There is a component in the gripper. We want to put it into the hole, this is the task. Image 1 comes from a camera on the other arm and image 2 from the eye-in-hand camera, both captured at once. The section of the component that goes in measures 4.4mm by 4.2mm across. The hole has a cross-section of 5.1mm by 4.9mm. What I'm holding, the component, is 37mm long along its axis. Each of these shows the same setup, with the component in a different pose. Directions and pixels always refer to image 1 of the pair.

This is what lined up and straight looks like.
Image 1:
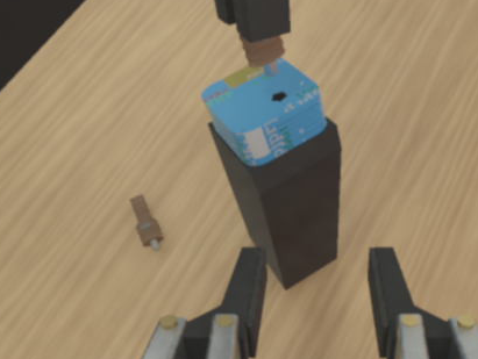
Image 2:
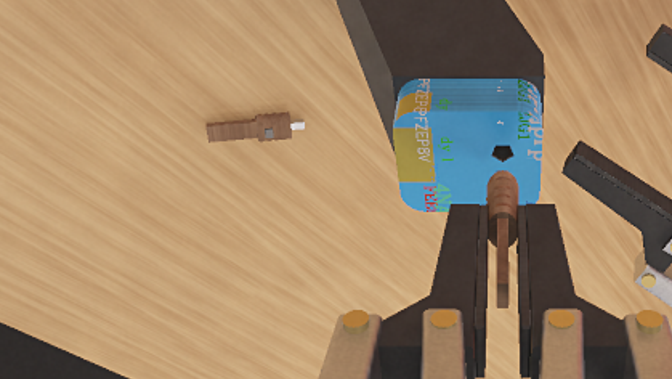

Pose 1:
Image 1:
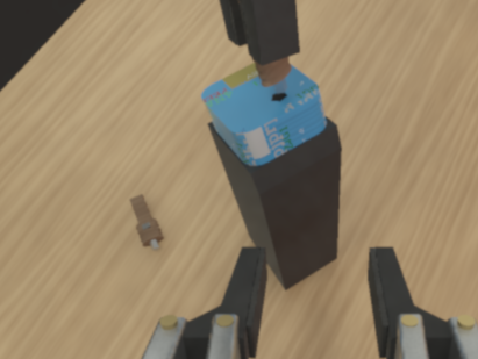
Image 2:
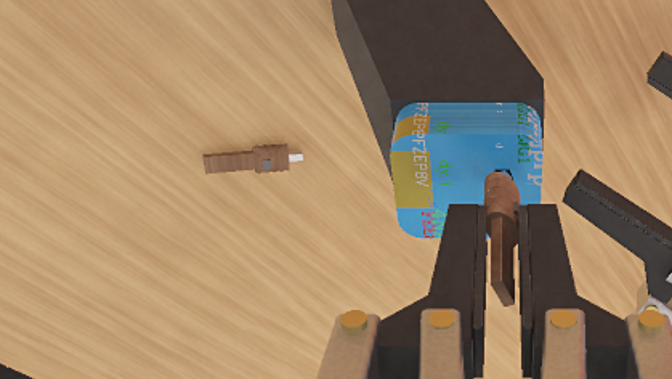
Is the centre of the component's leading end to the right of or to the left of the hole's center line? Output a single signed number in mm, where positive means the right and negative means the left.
1.4
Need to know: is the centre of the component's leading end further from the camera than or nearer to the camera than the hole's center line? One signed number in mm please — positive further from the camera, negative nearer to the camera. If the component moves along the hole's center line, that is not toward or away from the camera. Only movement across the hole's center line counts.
0.4
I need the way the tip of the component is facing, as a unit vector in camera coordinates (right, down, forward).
[0.22, 0.59, 0.77]

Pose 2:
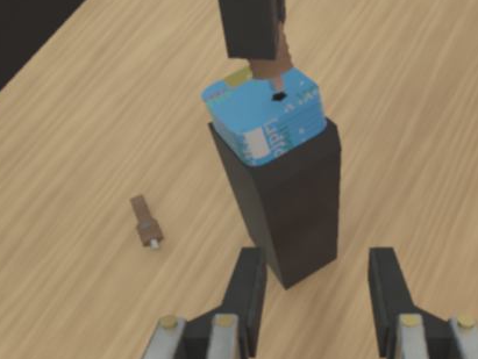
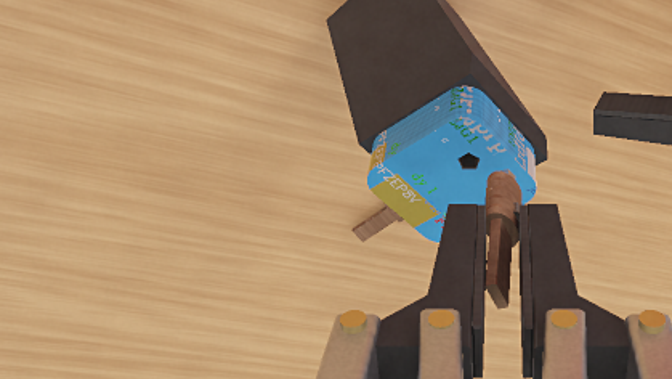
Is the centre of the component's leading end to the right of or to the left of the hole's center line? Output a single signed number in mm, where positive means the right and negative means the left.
0.4
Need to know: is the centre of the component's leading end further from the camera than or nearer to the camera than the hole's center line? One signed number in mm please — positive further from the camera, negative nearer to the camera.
-9.6
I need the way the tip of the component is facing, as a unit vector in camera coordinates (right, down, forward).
[0.20, 0.65, 0.73]

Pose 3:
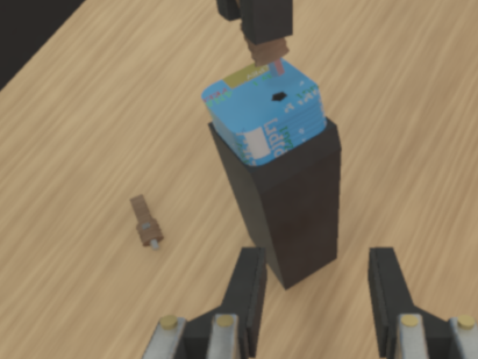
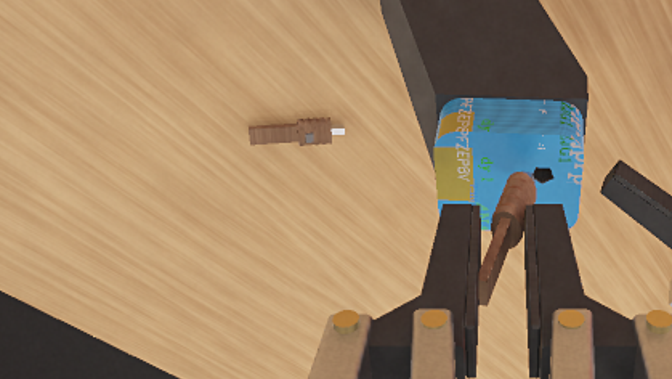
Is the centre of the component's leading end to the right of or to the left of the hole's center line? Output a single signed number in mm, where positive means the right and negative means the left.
1.9
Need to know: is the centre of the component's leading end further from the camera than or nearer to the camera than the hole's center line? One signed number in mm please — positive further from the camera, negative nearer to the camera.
4.7
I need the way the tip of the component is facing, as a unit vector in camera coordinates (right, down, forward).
[0.31, 0.73, 0.62]
